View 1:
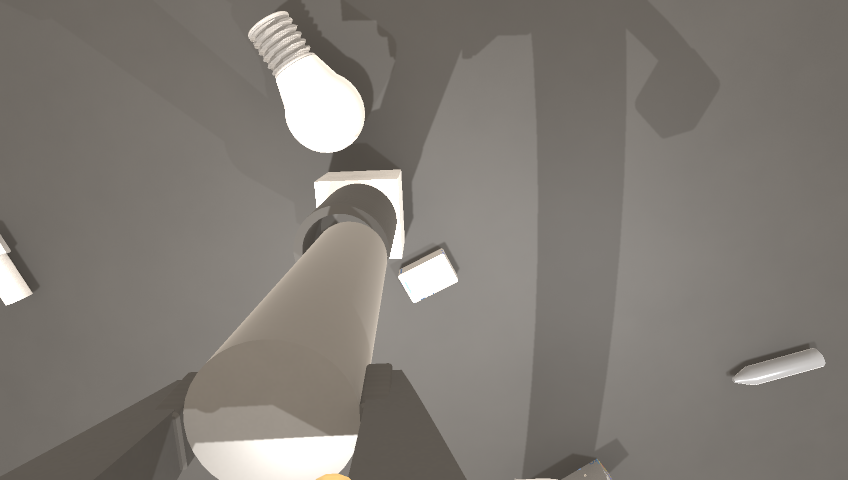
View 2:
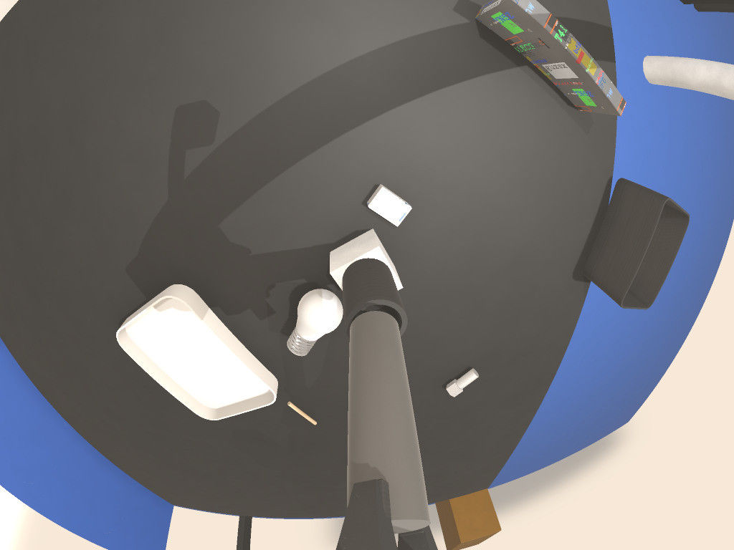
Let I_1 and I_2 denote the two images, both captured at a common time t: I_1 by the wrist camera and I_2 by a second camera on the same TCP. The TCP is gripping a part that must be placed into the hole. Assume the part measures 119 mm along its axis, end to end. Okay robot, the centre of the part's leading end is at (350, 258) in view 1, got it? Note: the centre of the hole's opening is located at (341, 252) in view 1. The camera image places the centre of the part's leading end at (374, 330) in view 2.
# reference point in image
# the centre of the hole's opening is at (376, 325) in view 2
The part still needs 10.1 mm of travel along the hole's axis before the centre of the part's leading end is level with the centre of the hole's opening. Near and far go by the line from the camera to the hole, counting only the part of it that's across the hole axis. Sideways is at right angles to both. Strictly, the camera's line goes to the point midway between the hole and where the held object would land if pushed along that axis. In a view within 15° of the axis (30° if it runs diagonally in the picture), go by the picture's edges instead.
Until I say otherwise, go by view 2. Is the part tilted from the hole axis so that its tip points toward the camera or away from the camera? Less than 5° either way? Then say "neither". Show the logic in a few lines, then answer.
Tip at (374, 330)
50 mm back along its center line: (379, 393)
If it were straight, that would be at (386, 393)
The difference has a component of 0.8 px toward the camera
At about 1.14 px/mm, that's 0.8 / 1.14 = 0.7 mm
Its rear end leans asin(0.7 / 50) = 1° that way, so its tip points away from the camera
Answer: neither
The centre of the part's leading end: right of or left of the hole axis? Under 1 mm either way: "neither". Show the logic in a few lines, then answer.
Tip at (374, 330), hole at (376, 325)
Gap along the axis ≈ 10.1 mm
Pushed straight in, it lands at (372, 320)
Its miss has a component of 3.1 px left
Scale that way ≈ 1.51 px/mm
Offset = 3.1 / 1.51 = 2.1 mm
Answer: Left
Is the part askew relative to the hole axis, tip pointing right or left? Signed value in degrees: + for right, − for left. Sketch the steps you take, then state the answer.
Tip at (374, 330)
50 mm back along its center line: (379, 393)
If it were straight, that would be at (386, 393)
The difference has a component of 7.3 px left
At about 1.98 px/mm, that's 7.3 / 1.98 = 3.7 mm
Its rear end leans asin(3.7 / 50) = 4° that way, so its tip points right
Answer: +4
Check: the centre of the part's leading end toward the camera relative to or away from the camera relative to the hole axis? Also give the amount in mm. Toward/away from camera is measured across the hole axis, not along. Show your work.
View 2: tip at (374, 330), hole at (376, 325)
View 1: tip at (350, 258), hole at (341, 252)
Let g be the gap along the axis, d the offset away from view 2's camera, and s the offset to the right in view 2
s ≈ -2.1 mm
In view 2 it looks 2.8 mm out along the axis: 0.65 g + 0.76 d + 0.01 s = 2.8
In view 1 it looks 4.3 mm across the axis (right is positive): -0.97 d + 0.23 s = 4.3
Solving: g = 10.1 mm, d = -4.9 mm
Answer: Toward, 4.9 mm
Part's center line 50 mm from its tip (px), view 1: (332, 296)
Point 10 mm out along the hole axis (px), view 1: (337, 259)
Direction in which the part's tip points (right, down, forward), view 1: [-0.04, -0.21, 0.98]
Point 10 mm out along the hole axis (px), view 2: (378, 335)
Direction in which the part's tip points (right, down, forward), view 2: [-0.03, -0.49, 0.87]
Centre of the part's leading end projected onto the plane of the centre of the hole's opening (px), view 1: (353, 250)
